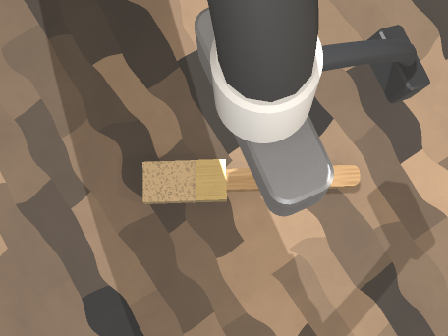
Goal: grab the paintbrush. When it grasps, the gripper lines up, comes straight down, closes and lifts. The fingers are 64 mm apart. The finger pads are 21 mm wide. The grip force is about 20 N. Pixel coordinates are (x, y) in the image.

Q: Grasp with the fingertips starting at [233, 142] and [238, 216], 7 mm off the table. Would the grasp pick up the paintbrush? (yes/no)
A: yes
